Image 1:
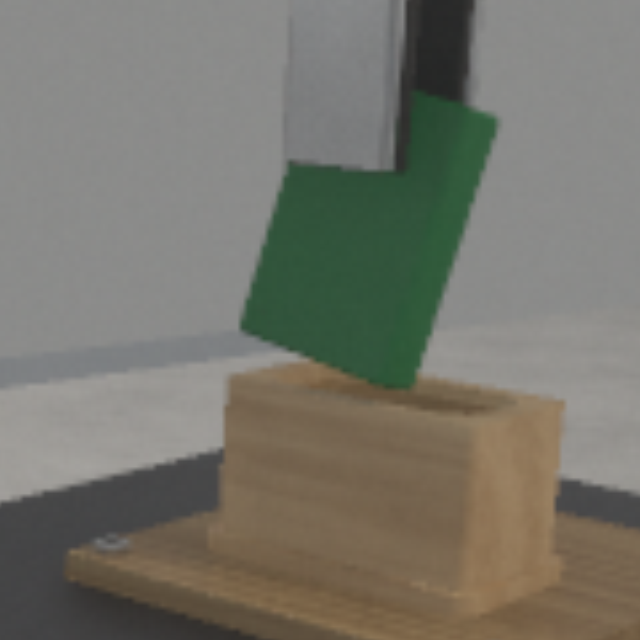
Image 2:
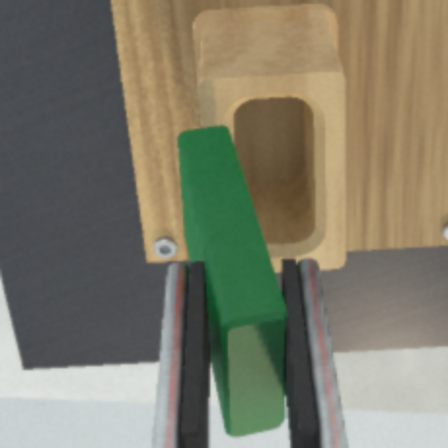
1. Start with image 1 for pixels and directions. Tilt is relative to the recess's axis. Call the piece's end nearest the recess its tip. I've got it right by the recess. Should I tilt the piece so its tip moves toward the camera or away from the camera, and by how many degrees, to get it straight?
Tip away from the camera, 3.7°
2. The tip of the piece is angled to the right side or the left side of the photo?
It is angled to the left side.
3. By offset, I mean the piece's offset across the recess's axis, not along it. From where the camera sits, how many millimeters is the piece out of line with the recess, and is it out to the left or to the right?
11.5 mm, to the left
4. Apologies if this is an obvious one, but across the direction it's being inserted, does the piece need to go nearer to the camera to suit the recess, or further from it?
further
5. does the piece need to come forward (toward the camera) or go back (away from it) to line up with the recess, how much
back, 9.4 mm
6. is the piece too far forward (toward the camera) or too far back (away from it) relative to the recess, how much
too far forward, 9.4 mm
